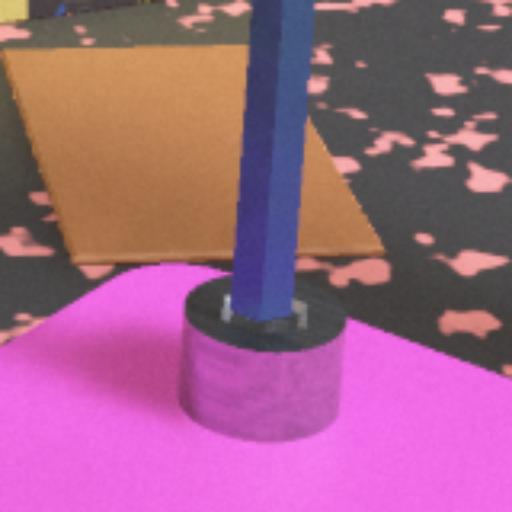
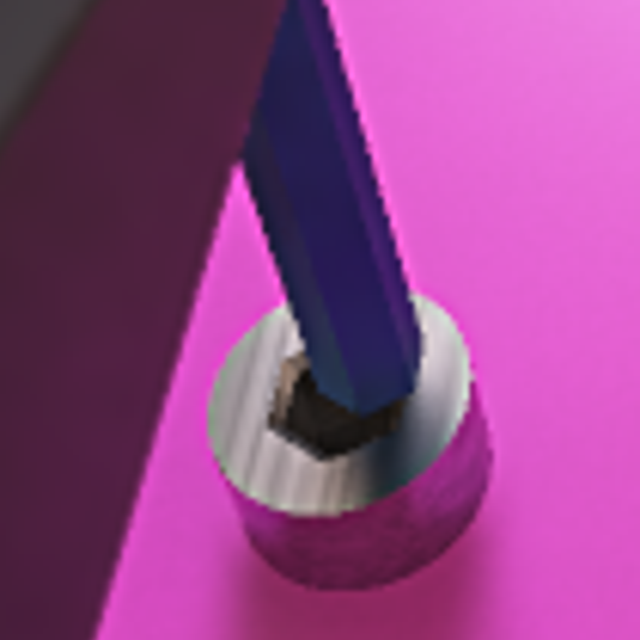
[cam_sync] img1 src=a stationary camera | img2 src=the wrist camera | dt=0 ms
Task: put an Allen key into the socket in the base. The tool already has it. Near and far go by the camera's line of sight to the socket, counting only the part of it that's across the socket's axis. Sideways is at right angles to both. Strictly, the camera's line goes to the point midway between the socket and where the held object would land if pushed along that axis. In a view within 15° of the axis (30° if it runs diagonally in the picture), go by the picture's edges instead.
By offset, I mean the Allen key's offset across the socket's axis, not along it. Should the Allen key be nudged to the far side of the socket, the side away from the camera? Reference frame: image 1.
Yes
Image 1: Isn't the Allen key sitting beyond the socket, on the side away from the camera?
No
